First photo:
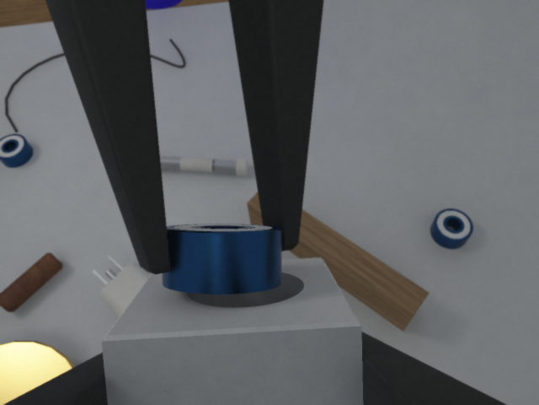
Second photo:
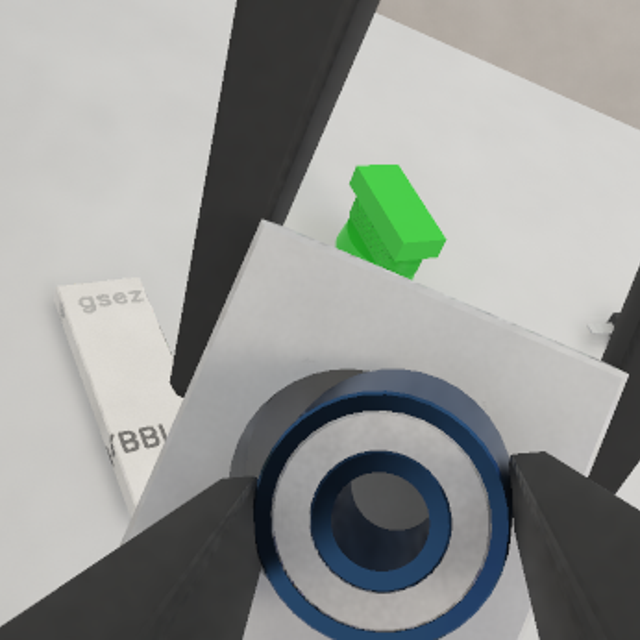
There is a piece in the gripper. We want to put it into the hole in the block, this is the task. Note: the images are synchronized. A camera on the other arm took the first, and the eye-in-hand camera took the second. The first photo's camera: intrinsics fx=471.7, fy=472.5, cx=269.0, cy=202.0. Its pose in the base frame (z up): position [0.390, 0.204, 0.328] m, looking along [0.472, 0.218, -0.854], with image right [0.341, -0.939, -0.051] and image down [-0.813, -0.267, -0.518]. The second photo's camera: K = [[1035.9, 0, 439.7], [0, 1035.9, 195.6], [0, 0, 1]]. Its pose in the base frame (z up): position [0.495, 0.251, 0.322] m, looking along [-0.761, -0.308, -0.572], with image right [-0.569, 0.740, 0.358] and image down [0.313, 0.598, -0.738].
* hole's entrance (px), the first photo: (245, 286)
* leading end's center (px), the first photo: (222, 282)
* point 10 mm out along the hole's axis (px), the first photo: (243, 243)
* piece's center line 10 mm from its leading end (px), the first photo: (222, 236)
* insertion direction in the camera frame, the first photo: [0.05, 0.99, 0.14]
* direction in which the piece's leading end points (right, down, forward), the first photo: [-0.01, 1.00, 0.01]
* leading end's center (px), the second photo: (395, 485)
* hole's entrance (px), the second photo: (345, 487)
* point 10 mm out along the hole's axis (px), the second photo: (338, 507)
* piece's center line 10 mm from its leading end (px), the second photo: (383, 515)
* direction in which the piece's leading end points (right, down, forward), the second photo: [0.08, -0.02, 1.00]
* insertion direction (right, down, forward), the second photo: [-0.02, 0.07, 1.00]
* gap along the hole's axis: 2.2 mm
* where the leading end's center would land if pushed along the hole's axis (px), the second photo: (396, 481)
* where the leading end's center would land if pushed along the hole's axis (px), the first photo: (223, 291)
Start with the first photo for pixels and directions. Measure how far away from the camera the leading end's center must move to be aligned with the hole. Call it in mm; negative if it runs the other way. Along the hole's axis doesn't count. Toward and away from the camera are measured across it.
2.4
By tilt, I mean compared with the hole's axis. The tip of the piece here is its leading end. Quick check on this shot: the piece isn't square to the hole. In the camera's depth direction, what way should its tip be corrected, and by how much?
Away from the camera, 7°
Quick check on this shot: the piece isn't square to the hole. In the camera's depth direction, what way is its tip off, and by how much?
Toward the camera, 7°
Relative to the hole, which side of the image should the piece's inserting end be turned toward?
Right
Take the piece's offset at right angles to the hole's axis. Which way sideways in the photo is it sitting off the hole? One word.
left
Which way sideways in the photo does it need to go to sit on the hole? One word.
right
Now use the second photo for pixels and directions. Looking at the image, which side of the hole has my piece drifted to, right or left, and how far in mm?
Right, 5.6 mm
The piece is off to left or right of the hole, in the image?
Right
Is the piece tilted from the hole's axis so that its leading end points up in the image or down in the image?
up
